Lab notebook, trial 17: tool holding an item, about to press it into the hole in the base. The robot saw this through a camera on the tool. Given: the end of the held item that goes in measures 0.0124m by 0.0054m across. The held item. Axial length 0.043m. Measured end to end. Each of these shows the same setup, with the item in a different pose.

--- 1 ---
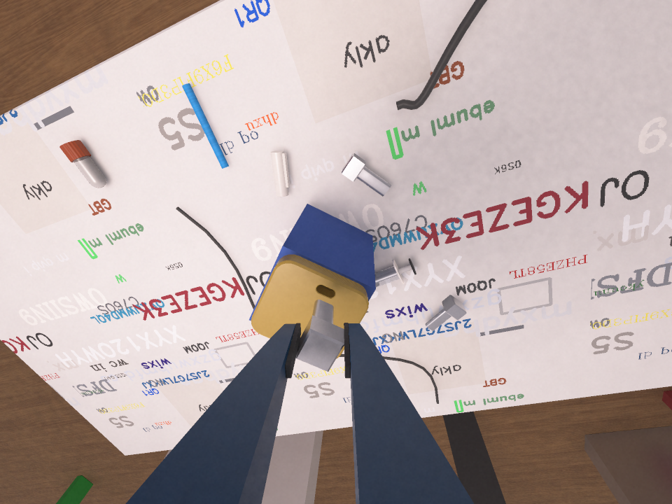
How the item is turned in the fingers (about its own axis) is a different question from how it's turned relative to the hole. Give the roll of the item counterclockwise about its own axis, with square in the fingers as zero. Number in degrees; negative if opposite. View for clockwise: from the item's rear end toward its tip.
-27
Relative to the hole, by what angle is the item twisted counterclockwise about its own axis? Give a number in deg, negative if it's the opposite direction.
0
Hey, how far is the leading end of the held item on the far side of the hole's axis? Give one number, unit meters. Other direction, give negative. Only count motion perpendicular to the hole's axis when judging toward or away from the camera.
0.0000
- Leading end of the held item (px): (324, 306)
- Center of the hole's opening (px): (325, 291)
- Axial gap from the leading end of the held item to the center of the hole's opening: 0.0192 m

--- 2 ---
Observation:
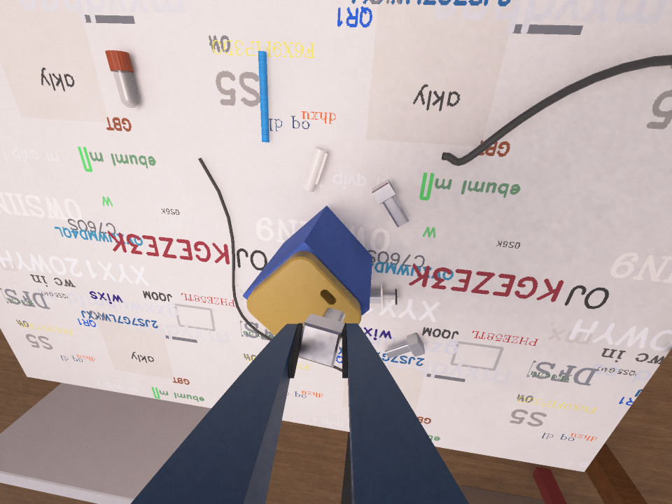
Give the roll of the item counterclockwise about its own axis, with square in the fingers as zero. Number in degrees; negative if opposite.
-13
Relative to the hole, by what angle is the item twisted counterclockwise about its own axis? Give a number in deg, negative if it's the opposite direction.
37
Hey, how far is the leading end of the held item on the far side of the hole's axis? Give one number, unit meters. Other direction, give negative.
-0.0043
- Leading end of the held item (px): (334, 313)
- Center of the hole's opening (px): (328, 297)
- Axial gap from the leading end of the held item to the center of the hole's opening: 0.0286 m

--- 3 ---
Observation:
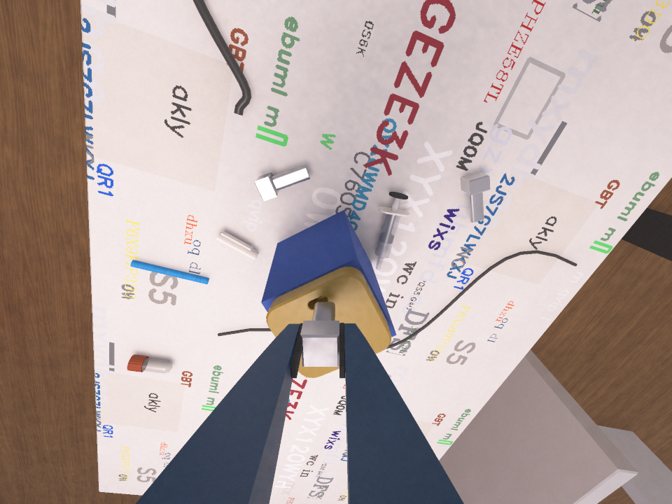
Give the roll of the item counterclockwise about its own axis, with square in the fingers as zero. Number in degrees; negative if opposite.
0
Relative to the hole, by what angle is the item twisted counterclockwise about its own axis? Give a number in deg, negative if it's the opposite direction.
-26
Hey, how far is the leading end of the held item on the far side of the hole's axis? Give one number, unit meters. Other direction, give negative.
-0.0024
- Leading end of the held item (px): (324, 305)
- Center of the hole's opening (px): (317, 303)
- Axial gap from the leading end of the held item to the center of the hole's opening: 0.0070 m

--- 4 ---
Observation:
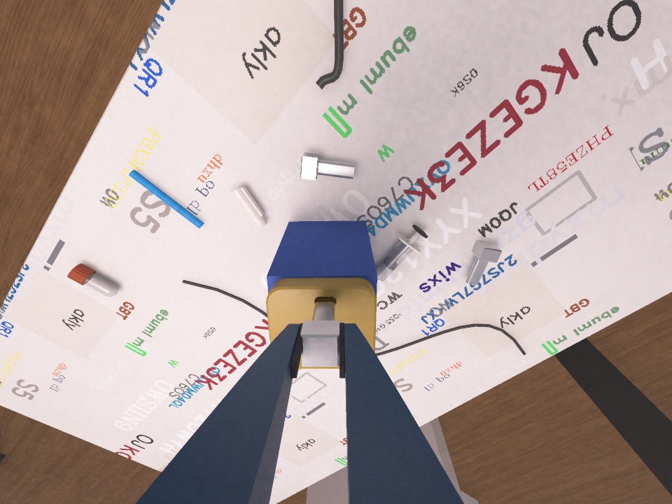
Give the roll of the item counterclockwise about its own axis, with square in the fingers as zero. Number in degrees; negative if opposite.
0
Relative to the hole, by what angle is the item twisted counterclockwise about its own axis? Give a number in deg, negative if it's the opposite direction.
0
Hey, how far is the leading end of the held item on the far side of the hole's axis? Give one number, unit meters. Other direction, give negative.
0.0000
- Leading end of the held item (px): (324, 305)
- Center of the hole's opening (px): (325, 301)
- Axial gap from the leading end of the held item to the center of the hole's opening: 0.0055 m

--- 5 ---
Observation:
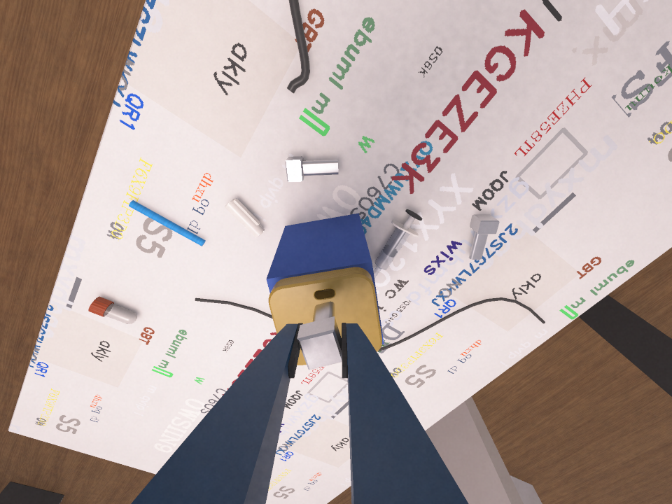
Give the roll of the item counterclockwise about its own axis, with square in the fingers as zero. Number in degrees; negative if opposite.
15
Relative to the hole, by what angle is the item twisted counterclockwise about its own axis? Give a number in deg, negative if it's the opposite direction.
6
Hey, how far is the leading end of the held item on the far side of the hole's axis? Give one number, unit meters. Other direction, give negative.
0.0027
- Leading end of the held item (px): (324, 307)
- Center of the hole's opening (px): (324, 294)
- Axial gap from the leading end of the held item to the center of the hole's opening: 0.0113 m

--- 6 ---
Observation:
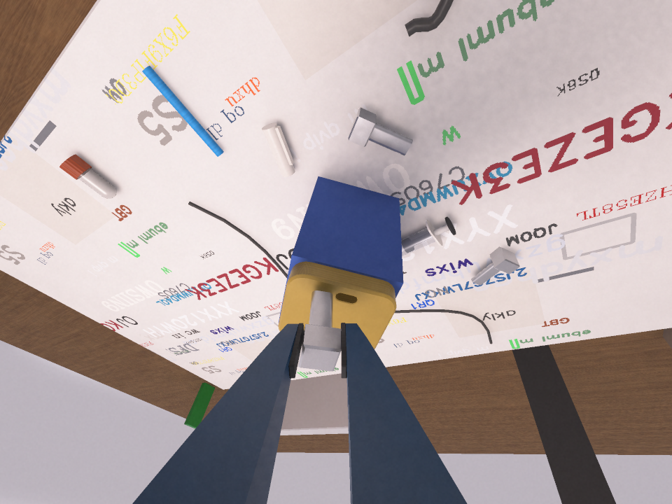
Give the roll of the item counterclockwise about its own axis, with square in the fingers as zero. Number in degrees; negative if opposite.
-13
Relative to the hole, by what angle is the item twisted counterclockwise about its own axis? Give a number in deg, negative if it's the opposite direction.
2
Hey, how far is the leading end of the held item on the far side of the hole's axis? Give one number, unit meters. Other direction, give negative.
-0.0041
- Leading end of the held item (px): (322, 294)
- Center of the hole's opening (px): (346, 298)
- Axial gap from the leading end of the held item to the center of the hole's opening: 0.0036 m

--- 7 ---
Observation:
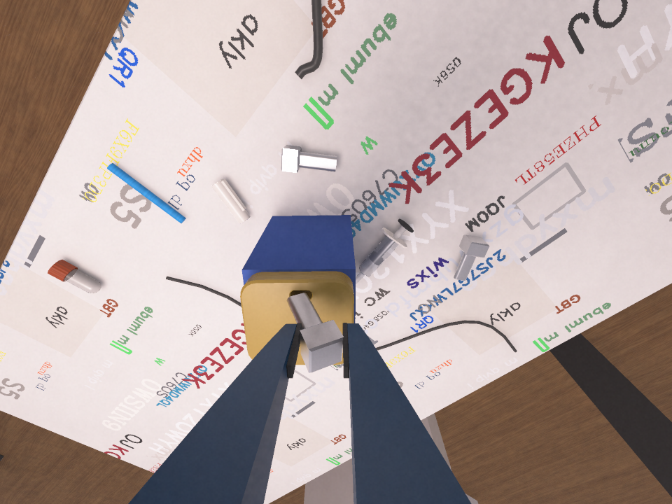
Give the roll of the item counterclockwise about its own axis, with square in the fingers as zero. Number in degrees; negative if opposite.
-4
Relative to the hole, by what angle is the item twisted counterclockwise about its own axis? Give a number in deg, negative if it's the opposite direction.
0
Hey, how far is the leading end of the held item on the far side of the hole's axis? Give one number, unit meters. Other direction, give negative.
-0.0003
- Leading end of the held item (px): (297, 298)
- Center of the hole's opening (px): (300, 295)
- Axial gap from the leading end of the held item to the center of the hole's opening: 0.0049 m

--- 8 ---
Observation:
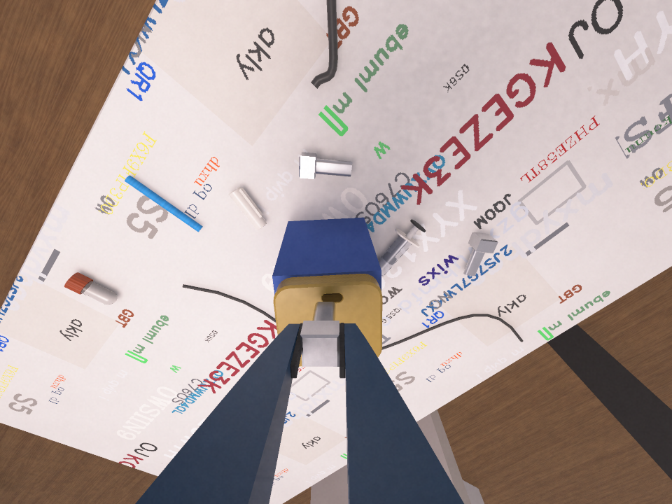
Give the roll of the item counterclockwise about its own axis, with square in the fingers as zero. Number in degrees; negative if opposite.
0
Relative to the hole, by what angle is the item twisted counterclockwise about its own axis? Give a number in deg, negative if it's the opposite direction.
-2
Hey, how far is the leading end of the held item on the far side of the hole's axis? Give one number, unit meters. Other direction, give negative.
0.0004
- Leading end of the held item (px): (325, 305)
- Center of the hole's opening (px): (332, 298)
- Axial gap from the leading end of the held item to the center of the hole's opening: 0.0084 m
